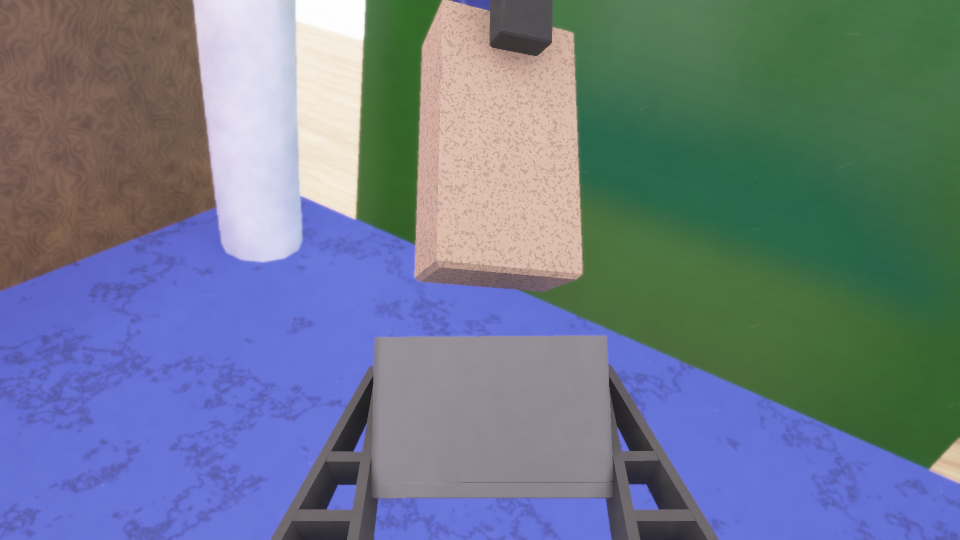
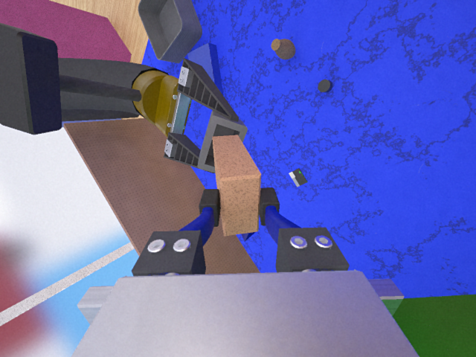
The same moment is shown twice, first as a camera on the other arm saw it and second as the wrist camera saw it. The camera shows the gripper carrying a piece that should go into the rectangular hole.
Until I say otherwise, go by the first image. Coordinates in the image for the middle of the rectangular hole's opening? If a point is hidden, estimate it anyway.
[489, 339]

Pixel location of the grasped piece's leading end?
[496, 280]

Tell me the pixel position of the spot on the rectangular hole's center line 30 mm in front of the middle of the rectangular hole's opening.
[488, 216]

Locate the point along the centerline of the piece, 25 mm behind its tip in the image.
[496, 185]

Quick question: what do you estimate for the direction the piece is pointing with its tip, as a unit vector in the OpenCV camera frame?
[-0.01, 0.97, -0.23]

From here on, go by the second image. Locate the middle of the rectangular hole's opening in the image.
[221, 148]

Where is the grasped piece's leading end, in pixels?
[226, 157]

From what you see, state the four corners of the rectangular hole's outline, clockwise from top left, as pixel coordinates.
[216, 123], [240, 131], [226, 170], [204, 164]

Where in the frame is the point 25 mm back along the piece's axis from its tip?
[230, 170]

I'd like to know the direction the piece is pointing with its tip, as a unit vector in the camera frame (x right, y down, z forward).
[-0.18, -0.48, 0.86]

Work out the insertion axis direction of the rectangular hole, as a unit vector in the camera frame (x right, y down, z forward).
[-0.13, -0.46, 0.88]

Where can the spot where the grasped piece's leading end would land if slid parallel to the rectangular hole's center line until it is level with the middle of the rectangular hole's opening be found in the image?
[225, 151]

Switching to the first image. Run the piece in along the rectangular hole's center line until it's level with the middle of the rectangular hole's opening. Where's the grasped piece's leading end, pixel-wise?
[497, 340]

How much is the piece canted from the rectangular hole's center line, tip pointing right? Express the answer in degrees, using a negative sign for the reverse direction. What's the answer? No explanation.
-0.7

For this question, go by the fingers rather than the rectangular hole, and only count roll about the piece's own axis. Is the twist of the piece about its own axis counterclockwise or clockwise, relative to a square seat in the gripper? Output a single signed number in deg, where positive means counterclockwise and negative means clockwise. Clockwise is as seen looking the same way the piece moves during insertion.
-0.3

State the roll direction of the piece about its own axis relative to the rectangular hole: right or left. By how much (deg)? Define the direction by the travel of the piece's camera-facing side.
21.2° right

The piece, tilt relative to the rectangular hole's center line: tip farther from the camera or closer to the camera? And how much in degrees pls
3.4° closer

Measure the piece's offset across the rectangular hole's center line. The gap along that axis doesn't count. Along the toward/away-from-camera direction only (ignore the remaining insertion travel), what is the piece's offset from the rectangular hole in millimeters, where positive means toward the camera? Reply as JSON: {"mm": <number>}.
{"mm": -3.8}
